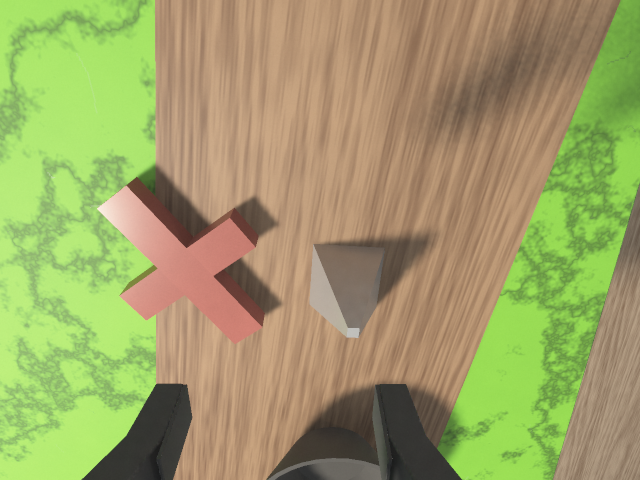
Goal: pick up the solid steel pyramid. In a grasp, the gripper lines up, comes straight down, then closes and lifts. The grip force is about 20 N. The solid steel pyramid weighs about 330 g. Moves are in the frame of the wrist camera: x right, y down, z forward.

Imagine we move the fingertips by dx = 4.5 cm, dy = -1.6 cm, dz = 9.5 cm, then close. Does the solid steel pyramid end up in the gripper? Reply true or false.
true

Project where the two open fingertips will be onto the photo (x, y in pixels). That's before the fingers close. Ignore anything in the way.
(322, 308) and (433, 308)

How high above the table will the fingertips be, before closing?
3.6 cm
